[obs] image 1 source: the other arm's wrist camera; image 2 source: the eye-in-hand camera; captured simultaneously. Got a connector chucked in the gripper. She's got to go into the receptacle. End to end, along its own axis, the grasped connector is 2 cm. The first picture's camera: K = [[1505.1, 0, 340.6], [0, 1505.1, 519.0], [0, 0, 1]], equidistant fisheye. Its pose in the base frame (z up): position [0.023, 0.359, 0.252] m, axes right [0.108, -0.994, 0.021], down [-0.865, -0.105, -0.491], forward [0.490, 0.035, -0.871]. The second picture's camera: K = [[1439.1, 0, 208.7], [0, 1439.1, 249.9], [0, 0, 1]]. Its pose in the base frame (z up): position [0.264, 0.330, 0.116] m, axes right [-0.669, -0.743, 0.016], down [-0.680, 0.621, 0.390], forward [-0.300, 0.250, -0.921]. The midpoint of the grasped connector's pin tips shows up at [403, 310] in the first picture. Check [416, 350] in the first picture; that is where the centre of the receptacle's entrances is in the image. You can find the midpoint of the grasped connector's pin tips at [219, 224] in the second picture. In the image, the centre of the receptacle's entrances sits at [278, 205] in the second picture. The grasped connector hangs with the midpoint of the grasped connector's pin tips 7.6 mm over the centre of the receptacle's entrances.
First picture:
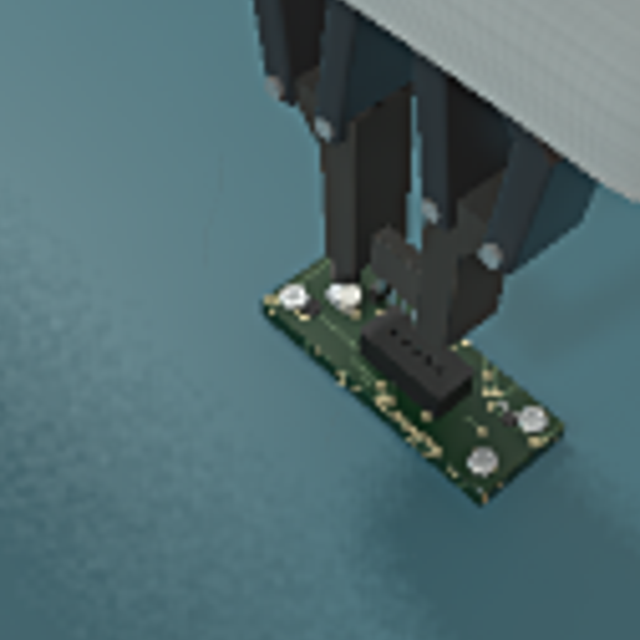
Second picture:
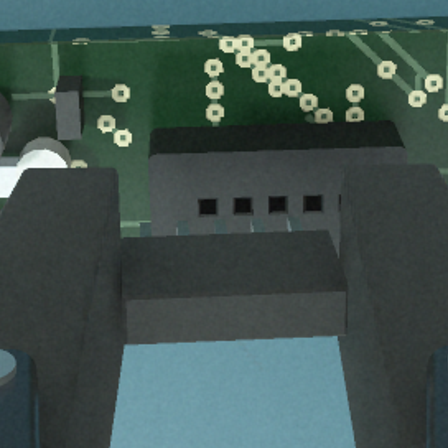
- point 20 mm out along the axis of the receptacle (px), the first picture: [422, 295]
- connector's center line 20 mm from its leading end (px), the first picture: [411, 255]
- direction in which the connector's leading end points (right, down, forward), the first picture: [-0.05, 0.46, 0.89]
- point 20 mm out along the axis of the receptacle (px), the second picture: [292, 288]
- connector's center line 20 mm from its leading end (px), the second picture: [236, 316]
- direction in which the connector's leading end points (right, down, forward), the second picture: [-0.06, -0.39, 0.92]
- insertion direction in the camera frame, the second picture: [-0.02, -0.39, 0.92]
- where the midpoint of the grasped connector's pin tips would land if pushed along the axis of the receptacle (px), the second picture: [217, 196]
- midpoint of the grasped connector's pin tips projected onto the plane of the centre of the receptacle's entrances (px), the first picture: [401, 331]
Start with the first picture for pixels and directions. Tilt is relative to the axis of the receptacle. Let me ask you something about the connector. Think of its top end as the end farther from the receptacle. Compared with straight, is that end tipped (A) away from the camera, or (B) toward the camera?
B
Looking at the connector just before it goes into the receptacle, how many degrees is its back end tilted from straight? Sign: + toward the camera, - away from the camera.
+2°
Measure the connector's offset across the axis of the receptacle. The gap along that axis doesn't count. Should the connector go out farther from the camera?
No
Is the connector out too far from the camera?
Yes
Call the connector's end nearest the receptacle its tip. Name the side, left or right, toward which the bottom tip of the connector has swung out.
left
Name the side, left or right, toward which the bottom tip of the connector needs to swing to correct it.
right
